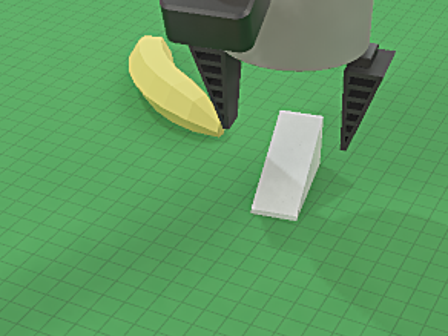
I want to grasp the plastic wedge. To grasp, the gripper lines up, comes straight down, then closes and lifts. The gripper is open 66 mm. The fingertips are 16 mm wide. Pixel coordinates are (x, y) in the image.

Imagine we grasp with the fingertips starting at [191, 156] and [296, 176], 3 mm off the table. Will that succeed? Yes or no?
No
